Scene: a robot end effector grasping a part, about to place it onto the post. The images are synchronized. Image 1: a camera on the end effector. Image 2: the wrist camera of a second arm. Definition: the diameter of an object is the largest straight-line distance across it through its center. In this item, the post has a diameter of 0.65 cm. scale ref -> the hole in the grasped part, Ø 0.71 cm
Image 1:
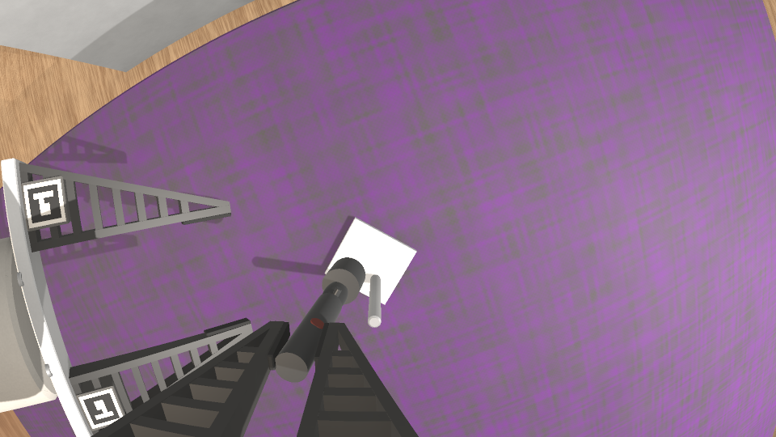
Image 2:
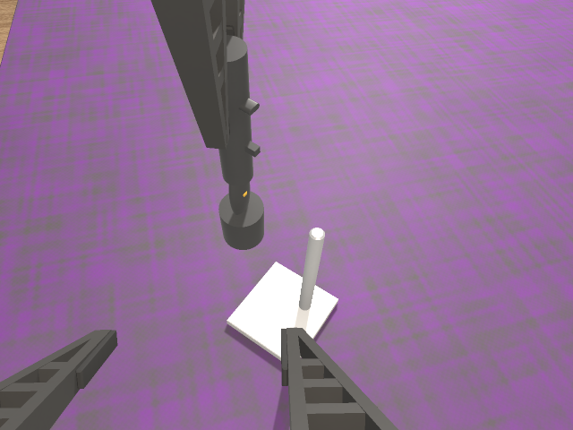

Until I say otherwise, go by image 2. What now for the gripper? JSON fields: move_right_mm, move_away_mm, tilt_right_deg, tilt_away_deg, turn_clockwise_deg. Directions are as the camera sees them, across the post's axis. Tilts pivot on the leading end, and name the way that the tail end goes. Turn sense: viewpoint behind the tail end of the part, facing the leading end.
{"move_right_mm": 28.9, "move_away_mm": 10.0, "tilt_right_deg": 0, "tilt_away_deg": 7, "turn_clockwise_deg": 0}
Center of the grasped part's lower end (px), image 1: [348, 273]
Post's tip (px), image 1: [374, 322]
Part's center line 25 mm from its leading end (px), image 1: [335, 294]
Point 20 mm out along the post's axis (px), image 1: [373, 341]
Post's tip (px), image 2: [317, 232]
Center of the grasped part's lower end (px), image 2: [243, 232]
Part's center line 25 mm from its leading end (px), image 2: [239, 193]
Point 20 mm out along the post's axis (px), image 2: [323, 200]
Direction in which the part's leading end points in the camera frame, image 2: [-0.04, 0.54, 0.84]
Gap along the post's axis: 10.2 mm
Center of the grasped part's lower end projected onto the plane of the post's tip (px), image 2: [244, 248]
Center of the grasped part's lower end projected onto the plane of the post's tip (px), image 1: [350, 266]
